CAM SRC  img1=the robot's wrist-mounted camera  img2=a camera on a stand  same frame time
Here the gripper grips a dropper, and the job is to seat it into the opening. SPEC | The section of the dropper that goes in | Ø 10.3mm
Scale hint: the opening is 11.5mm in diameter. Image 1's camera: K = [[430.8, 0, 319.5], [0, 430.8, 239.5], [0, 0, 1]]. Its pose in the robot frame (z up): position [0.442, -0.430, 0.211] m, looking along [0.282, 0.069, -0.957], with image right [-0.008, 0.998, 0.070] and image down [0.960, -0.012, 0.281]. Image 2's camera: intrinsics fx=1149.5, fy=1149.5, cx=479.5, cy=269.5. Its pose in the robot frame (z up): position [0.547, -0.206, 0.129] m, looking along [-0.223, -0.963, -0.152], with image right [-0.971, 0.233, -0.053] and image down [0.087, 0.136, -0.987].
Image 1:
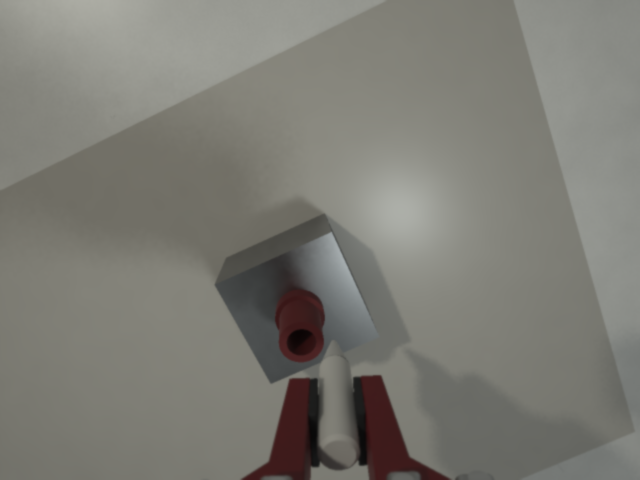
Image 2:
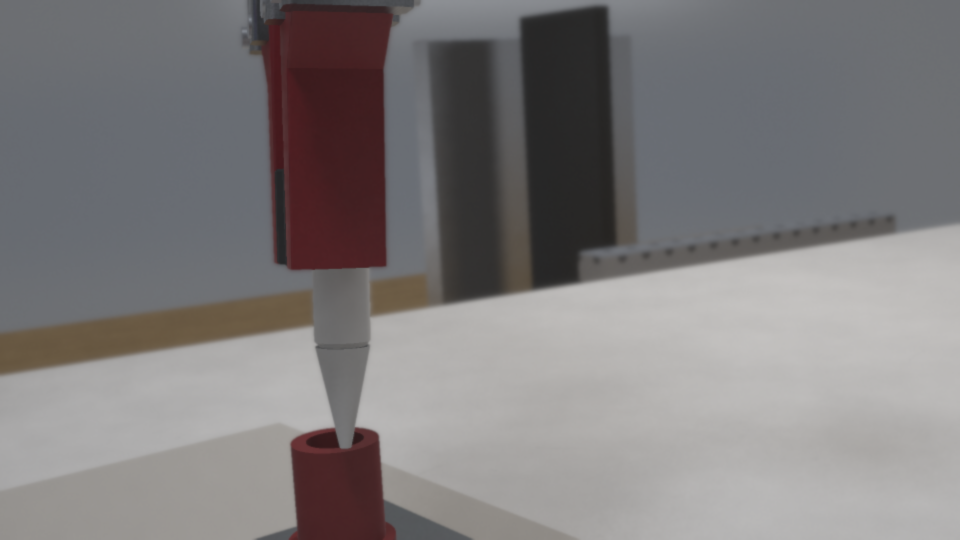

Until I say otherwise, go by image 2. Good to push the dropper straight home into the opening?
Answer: Not yet. Tilt the dropper's rear end 2.6 degrees to the left and 4.9 degrees nearer to the camera, pivoting on its tip. Shift the dropper 1.9 mm to the left and 12.2 mm further from the camera. Then guide it straight in.
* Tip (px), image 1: [333, 342]
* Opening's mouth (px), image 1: [301, 342]
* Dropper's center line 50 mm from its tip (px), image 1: [337, 427]
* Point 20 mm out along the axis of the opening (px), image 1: [303, 372]
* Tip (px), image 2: [345, 447]
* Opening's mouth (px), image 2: [334, 439]
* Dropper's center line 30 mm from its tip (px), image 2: [341, 287]
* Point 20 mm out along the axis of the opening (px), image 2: [327, 340]
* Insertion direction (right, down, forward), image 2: [0.05, 0.99, 0.15]
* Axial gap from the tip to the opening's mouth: 1.9 mm
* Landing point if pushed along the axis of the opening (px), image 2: [346, 457]
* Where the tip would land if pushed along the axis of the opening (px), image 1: [333, 339]
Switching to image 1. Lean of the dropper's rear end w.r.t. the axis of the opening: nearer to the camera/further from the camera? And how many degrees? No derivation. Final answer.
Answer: Nearer, 3.6 degrees
